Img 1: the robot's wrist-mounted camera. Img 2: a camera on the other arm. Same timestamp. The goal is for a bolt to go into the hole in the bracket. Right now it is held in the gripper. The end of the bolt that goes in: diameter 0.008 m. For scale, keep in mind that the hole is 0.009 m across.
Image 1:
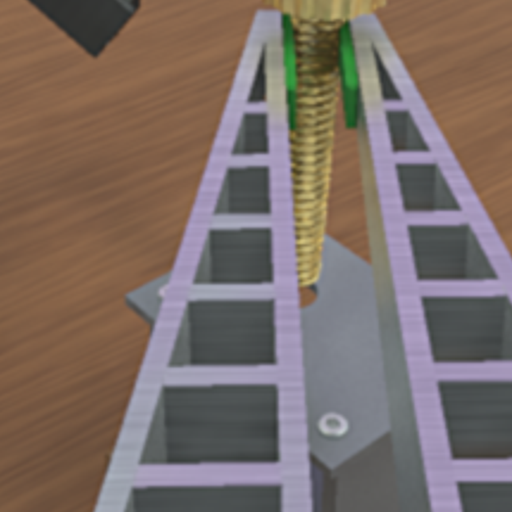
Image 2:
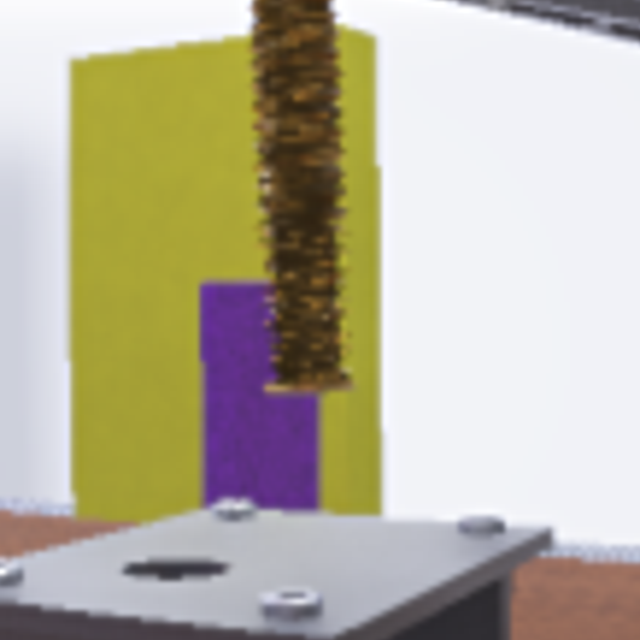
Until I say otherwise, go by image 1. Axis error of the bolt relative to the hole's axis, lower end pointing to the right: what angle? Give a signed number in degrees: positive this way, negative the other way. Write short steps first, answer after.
Lower end at (294, 272)
30 mm back along its center line: (309, 109)
If it were straight, that would be at (301, 111)
The difference has a component of 7.8 px to the right
At about 6.9 px/mm, that's 7.8 / 6.9 = 1.1 mm
Its upper end leans asin(1.1 / 30) = 2° that way, so its lower end points to the left
Answer: -2
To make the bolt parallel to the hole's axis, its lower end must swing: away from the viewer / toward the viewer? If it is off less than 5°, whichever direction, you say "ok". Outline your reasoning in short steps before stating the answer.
Lower end at (294, 272)
30 mm back along its center line: (309, 109)
If it were straight, that would be at (301, 111)
The difference has a component of 2.3 px away from the viewer
At about 3.75 px/mm, that's 2.3 / 3.75 = 0.6 mm
Its upper end leans asin(0.6 / 30) = 1° that way, so its lower end points toward the viewer
Answer: ok
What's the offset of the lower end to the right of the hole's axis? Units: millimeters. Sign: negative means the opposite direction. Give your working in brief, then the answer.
Lower end at (294, 272), hole at (291, 291)
Gap along the axis ≈ 13.9 mm
Pushed straight in, it lands at (292, 340)
Its miss has a component of 2.6 px to the right
Scale that way ≈ 6.12 px/mm
Offset = 2.6 / 6.12 = 0.4 mm
Answer: 0.4
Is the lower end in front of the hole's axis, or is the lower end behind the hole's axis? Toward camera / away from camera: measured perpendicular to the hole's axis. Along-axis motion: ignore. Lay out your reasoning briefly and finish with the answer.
Image 1: lower end at (294, 272), hole at (291, 291)
Image 2: lower end at (310, 392), hole at (175, 569)
Let g be the gap along the axis, d the offset away from image 1's camera, and s the offset to the right in image 1
s ≈ 0.4 mm
In image 1 it looks 2.9 mm out along the axis: 0.76 g + 0.65 d = 2.9
In image 2 it looks 11.4 mm across the axis (right is positive): -0.97 d - 0.25 s = 11.4
Solving: g = 14.0 mm, d = -11.9 mm
Answer: in front
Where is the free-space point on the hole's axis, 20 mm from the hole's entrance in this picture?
(295, 194)
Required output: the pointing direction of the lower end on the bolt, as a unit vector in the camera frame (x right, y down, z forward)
[-0.05, 0.88, 0.47]
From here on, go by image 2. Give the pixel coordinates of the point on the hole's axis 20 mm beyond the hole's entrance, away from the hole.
(171, 320)
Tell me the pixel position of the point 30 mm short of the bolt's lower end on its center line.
(294, 32)
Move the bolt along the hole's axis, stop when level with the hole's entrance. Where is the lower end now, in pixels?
(312, 558)
